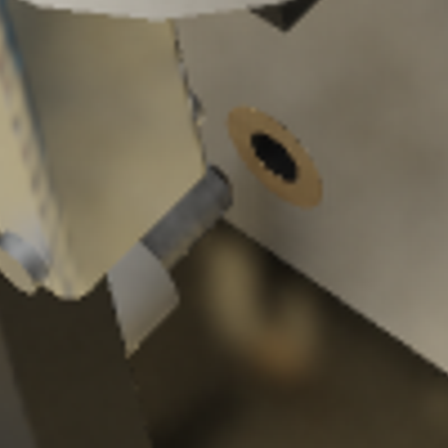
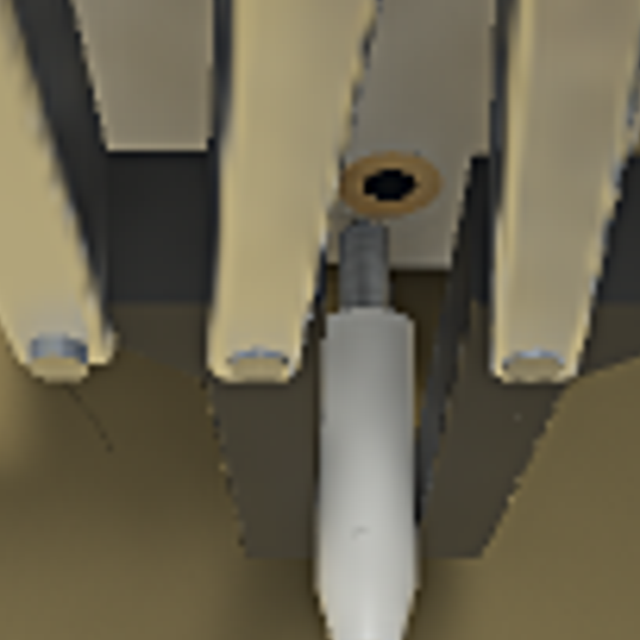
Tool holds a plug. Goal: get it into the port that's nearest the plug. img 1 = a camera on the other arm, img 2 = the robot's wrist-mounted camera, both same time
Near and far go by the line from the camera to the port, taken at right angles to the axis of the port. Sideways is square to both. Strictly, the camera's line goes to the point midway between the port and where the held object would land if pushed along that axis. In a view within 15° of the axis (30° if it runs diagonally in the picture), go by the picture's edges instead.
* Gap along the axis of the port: 0.0047 m
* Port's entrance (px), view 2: (389, 185)
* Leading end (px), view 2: (364, 228)
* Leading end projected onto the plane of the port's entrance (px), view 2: (364, 186)
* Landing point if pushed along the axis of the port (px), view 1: (252, 144)
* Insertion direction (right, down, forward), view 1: [0.64, -0.54, 0.55]
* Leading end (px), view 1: (216, 177)
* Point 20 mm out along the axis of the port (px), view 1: (120, 301)
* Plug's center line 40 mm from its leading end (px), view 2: (366, 599)

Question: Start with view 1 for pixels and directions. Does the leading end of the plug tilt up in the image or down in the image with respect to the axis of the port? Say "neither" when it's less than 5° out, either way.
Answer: neither
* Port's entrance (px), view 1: (274, 156)
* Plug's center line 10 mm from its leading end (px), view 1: (140, 254)
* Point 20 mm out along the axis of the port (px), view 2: (392, 363)

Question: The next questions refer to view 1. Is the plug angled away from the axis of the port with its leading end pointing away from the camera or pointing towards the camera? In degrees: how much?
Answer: Towards, 4°
